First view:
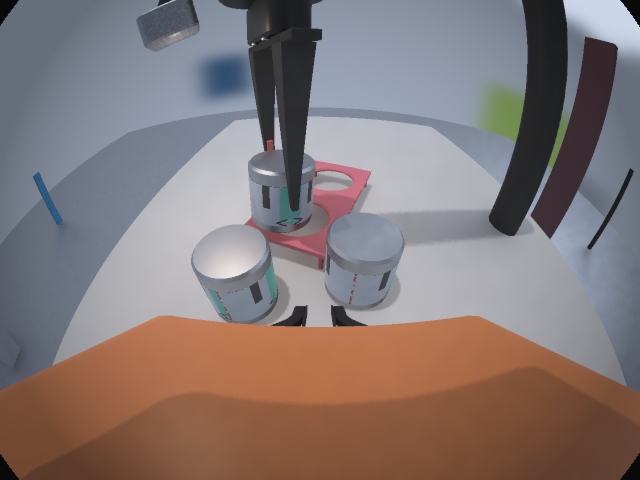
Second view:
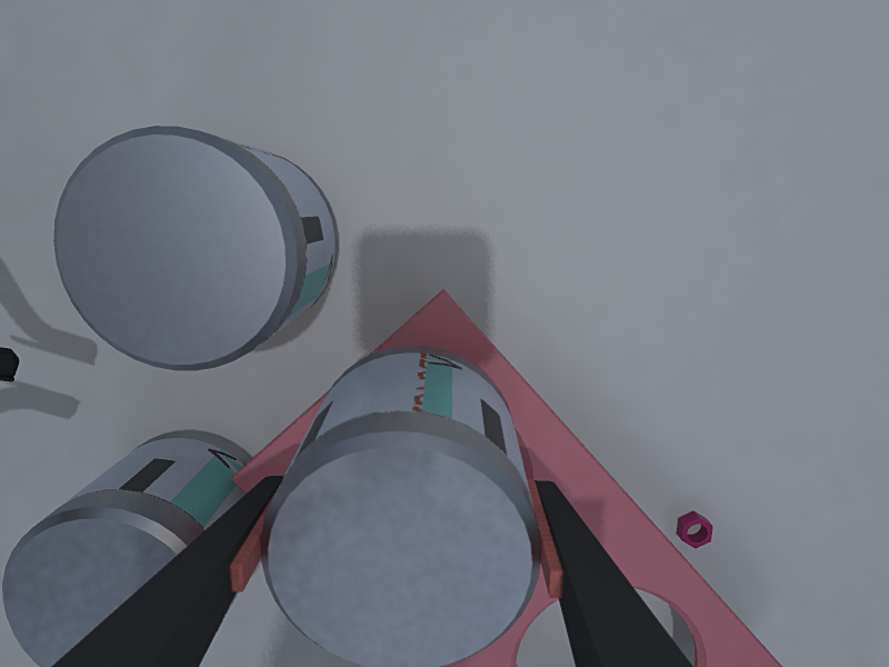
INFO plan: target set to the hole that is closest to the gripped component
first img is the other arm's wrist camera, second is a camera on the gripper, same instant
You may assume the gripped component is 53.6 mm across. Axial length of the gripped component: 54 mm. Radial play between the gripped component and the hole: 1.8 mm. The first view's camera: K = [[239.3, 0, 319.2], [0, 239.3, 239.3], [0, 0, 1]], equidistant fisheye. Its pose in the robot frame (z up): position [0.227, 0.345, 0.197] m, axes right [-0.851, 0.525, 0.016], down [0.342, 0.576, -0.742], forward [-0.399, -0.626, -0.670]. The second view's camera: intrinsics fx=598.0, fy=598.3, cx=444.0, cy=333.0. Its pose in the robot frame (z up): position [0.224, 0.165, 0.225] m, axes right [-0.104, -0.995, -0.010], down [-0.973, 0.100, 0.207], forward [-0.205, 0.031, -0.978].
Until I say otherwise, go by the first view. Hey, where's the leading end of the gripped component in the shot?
(281,215)
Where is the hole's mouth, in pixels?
(299,215)
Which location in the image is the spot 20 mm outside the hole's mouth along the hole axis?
(298,197)
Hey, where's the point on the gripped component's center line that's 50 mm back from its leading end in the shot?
(281,164)
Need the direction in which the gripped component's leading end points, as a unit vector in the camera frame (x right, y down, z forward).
[-0.09, 0.76, 0.64]
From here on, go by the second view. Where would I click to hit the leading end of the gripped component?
(415,436)
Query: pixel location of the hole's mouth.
(428,485)
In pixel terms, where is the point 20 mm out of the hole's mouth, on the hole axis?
(426,520)
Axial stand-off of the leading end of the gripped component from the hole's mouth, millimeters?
6.9 mm
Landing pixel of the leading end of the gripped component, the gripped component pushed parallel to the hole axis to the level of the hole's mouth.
(417,427)
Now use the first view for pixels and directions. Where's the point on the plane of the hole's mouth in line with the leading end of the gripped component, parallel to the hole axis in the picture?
(282,221)
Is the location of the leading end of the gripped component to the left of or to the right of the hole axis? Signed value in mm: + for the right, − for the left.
-16.2
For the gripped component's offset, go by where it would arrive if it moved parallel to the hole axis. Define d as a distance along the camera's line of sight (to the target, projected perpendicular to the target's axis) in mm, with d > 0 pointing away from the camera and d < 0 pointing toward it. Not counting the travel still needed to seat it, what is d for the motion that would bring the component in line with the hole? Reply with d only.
8.5
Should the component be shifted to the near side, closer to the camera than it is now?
No
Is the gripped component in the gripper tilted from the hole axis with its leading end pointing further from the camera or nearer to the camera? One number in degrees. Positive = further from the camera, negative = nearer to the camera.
-1.5
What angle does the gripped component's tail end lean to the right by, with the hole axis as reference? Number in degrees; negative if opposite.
4.5
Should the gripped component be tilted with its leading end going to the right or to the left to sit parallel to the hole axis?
Right
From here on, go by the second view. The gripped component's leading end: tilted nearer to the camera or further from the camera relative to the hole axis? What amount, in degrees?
Nearer, 4.7°
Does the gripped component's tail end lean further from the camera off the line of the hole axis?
Yes
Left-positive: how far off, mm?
5.2 mm
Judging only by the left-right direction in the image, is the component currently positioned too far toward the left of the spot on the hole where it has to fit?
Yes
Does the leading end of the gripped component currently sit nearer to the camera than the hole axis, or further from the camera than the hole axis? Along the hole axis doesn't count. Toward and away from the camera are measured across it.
Nearer
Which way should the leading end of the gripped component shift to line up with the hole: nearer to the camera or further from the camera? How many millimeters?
Further, 17.6 mm
